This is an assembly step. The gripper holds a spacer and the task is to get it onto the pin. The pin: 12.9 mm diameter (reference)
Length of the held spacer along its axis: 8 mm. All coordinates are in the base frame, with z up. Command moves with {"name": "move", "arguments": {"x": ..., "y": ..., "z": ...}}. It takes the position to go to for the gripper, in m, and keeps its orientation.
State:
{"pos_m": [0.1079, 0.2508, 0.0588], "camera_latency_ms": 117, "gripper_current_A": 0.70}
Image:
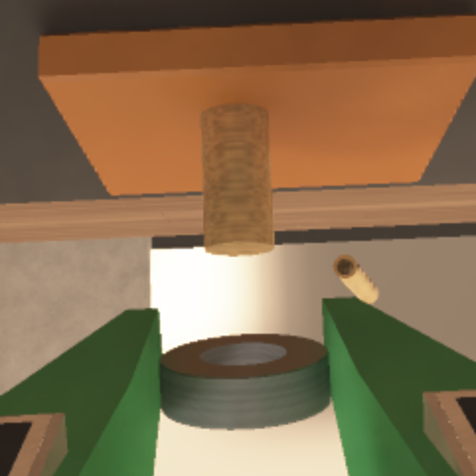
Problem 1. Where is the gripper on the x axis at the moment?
0.1079 m
